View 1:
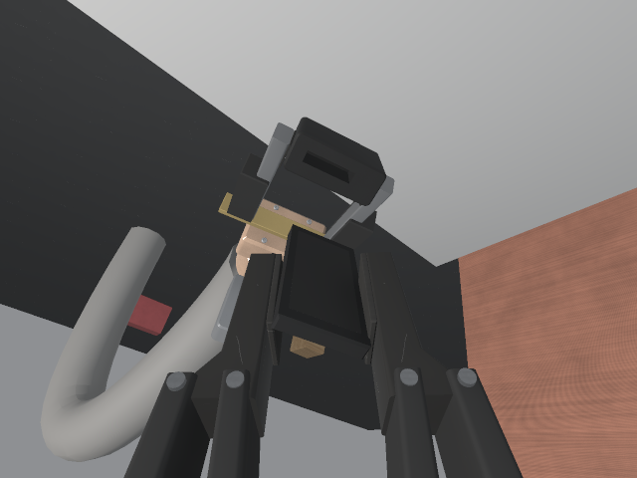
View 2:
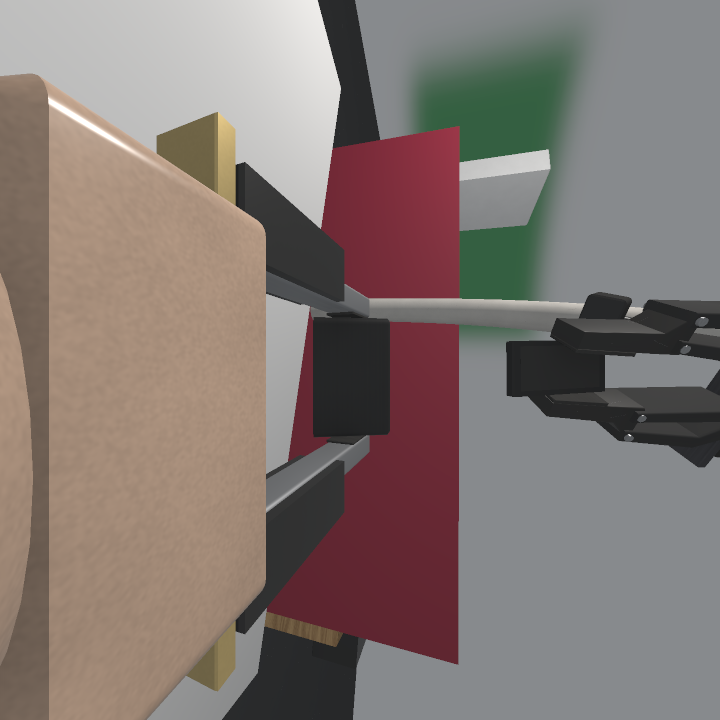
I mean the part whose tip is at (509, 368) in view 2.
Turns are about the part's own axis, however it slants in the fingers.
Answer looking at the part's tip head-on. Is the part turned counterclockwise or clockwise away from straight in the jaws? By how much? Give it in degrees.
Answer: Counterclockwise, 25°
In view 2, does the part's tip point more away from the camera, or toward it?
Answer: Toward
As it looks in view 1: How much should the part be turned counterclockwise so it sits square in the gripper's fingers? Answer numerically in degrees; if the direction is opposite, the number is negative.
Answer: 25
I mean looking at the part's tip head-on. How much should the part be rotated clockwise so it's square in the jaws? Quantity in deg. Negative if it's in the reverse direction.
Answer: 25
